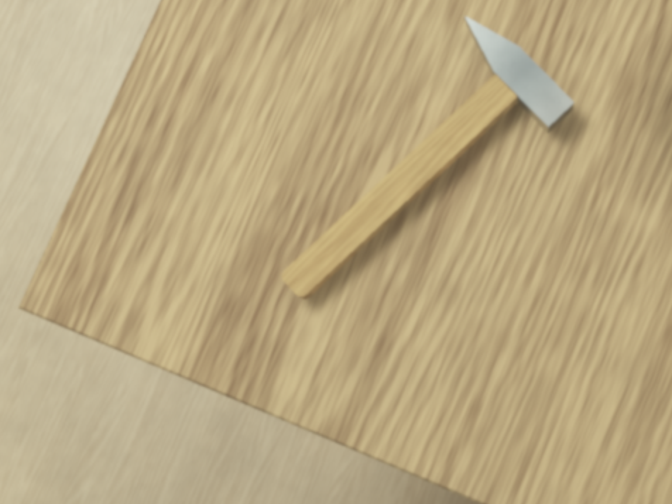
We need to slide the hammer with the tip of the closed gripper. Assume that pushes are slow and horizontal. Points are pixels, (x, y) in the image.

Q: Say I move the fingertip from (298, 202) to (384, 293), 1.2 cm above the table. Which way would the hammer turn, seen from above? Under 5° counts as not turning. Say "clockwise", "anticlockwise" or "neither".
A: anticlockwise
